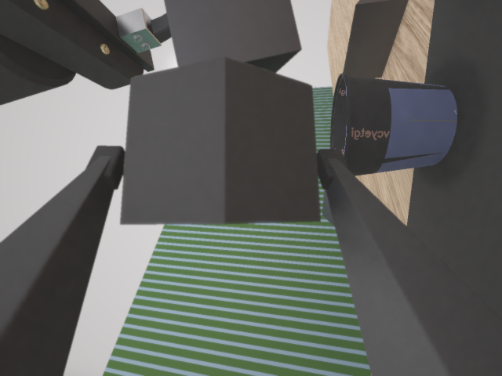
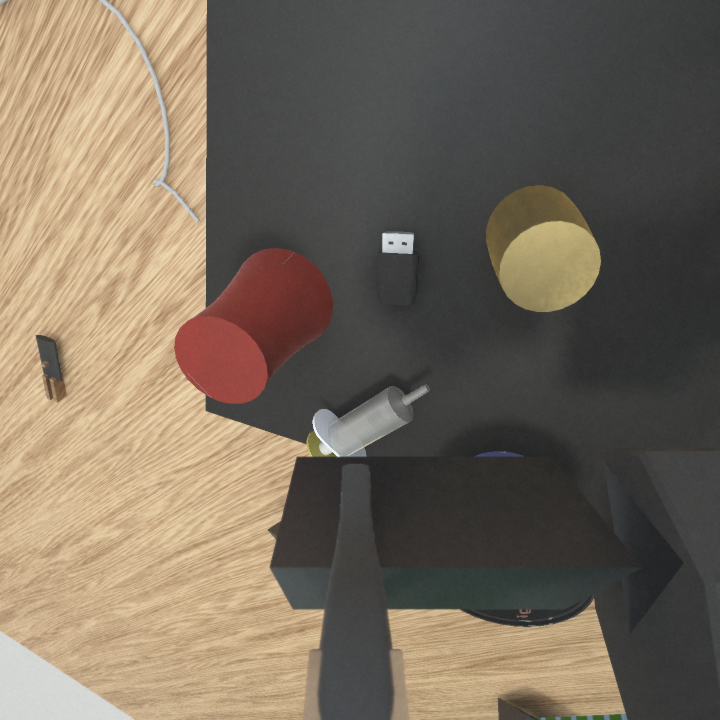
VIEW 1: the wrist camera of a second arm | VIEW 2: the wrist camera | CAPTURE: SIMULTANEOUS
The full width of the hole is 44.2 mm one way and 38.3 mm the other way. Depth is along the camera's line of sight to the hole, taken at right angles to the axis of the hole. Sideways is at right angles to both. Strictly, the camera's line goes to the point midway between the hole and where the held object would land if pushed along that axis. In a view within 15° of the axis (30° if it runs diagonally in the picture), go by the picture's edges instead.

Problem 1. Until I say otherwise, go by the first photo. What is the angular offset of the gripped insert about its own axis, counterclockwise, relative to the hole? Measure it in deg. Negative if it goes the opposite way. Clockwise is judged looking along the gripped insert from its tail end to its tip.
-7

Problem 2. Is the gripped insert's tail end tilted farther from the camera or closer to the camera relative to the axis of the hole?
Closer

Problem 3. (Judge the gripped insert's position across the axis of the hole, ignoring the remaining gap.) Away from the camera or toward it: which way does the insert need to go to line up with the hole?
toward
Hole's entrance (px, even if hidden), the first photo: [227, 100]
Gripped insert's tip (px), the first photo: [242, 79]
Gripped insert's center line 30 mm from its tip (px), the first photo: [226, 7]
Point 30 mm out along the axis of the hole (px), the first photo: [227, 30]
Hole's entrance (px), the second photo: [633, 548]
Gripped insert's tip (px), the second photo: [580, 540]
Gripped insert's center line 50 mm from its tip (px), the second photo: [395, 540]
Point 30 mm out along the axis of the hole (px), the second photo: [507, 543]
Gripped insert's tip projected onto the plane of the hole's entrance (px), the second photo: [624, 541]
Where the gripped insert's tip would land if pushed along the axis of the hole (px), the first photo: [242, 104]

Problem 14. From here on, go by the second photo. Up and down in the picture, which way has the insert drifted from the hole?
Up

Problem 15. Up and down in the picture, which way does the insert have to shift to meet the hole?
Down

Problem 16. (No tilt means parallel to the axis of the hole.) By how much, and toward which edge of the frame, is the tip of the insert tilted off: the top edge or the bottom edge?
2° toward the top edge

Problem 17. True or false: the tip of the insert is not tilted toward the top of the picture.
False
